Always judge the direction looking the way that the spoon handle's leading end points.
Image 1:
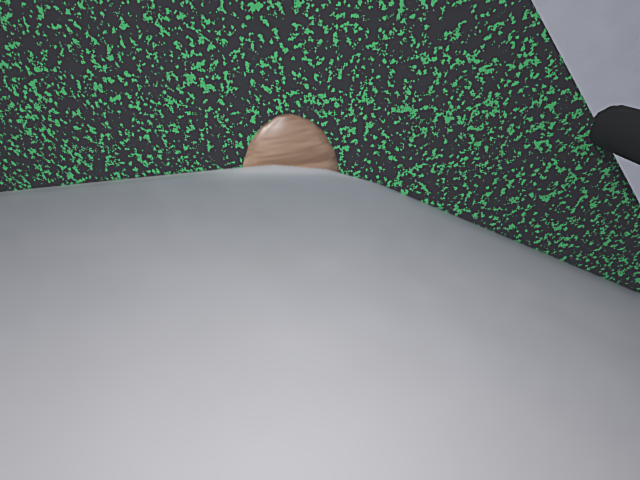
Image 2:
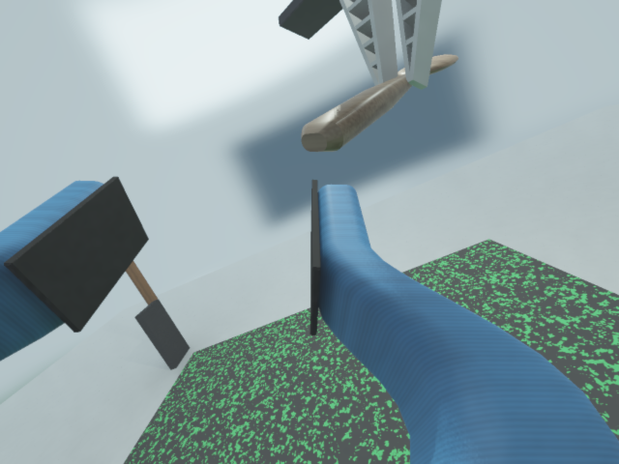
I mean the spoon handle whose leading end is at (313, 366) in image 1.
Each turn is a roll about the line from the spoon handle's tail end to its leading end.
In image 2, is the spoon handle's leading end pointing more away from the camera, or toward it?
Toward
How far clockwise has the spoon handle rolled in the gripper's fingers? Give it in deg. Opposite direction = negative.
-16
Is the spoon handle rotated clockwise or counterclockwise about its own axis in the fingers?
Counterclockwise
